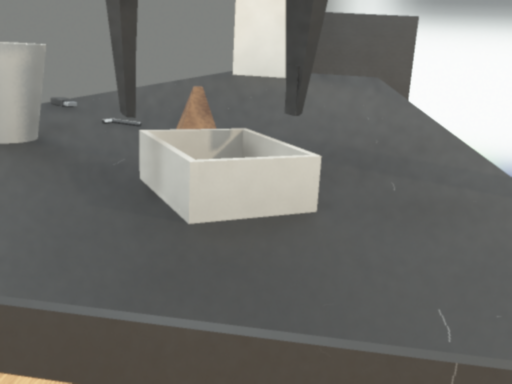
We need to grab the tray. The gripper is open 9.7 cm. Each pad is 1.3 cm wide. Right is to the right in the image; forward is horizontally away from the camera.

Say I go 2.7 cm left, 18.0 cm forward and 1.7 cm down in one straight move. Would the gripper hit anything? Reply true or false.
false
